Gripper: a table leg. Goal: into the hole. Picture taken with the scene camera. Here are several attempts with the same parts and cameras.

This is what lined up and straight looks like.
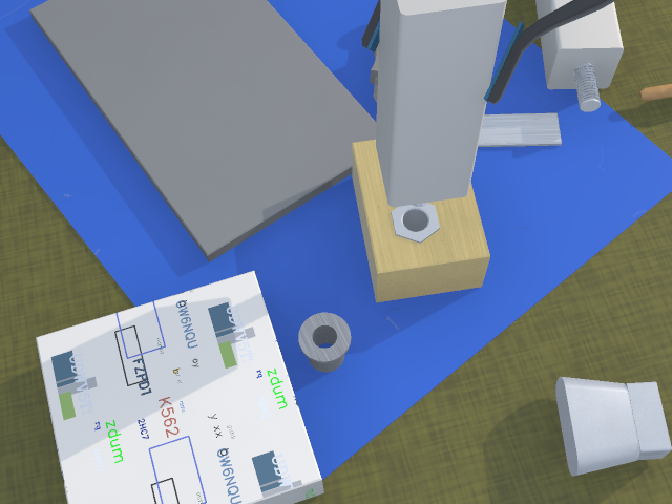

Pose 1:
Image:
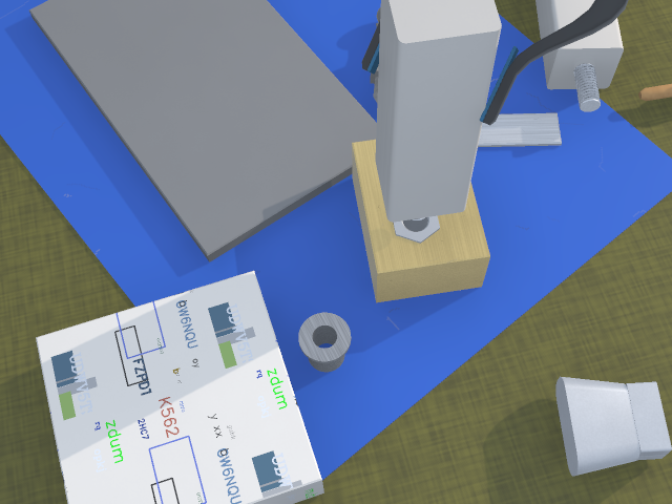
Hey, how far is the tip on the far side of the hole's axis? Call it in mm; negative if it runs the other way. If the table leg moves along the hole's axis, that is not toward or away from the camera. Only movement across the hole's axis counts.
0.1
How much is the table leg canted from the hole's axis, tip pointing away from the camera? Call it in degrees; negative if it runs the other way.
0
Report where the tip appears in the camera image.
(416, 210)

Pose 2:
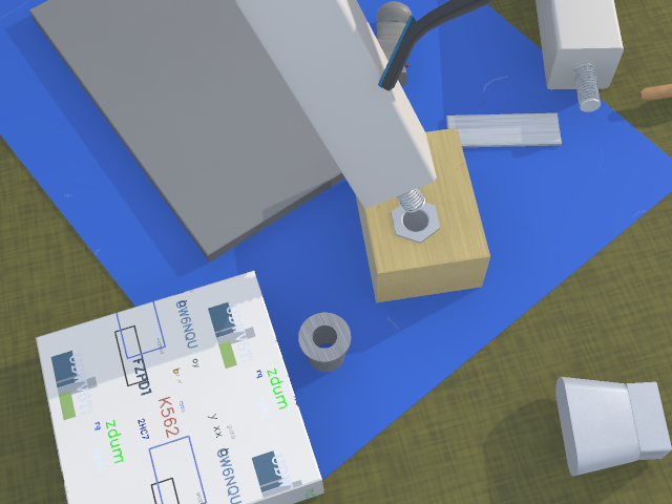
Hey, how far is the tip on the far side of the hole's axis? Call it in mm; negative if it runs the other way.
1.5
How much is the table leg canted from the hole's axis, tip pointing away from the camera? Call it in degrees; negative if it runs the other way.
-11
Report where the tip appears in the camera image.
(414, 203)

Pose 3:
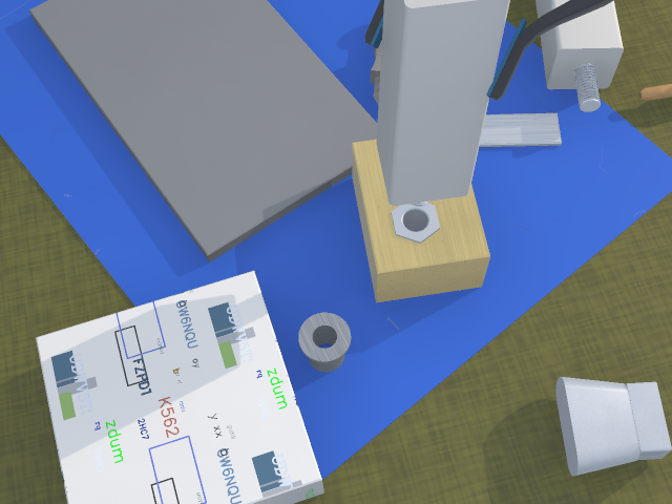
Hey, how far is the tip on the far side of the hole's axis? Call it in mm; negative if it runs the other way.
0.1
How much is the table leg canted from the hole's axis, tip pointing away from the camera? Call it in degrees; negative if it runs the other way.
-1
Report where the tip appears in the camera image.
(418, 196)

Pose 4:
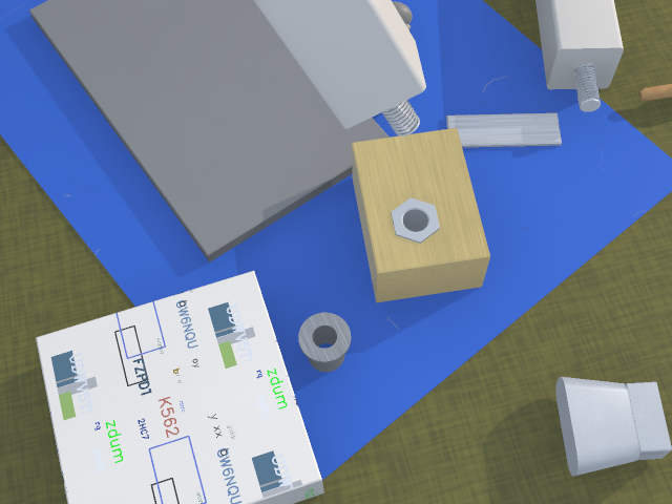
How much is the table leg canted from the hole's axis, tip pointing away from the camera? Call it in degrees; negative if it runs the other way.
-11
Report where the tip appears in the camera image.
(407, 126)

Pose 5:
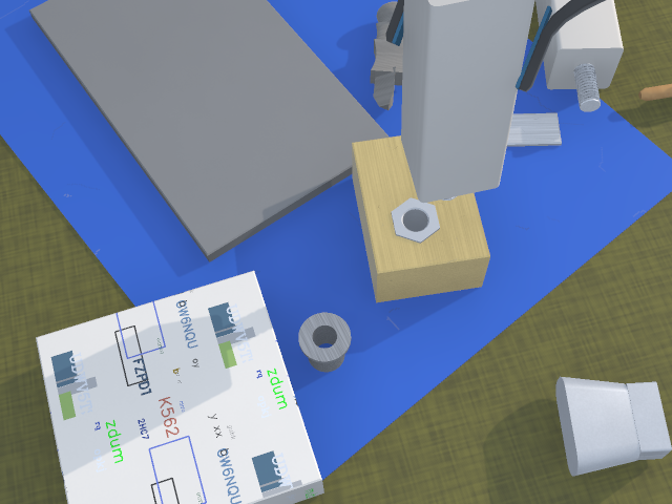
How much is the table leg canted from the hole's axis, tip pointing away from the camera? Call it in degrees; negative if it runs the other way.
1
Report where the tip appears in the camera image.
(446, 190)

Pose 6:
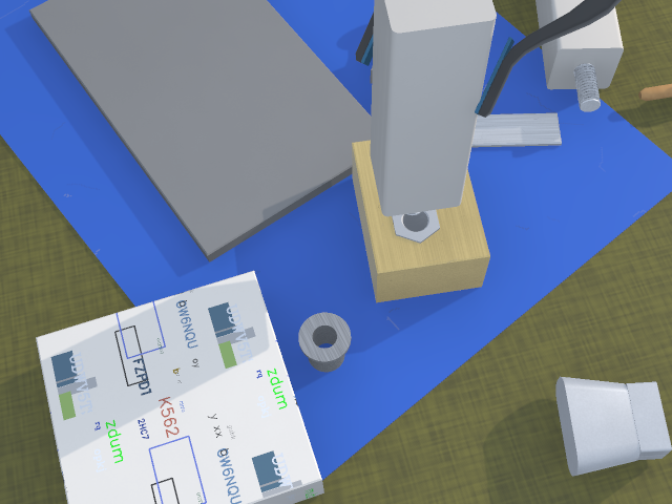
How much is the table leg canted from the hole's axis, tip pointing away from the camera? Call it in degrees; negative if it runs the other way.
0
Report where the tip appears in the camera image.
(412, 205)
